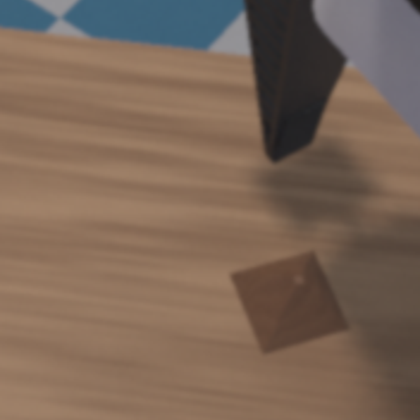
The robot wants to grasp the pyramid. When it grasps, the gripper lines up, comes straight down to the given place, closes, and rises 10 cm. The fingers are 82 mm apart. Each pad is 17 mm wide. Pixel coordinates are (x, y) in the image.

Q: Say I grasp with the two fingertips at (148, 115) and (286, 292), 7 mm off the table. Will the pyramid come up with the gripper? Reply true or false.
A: false
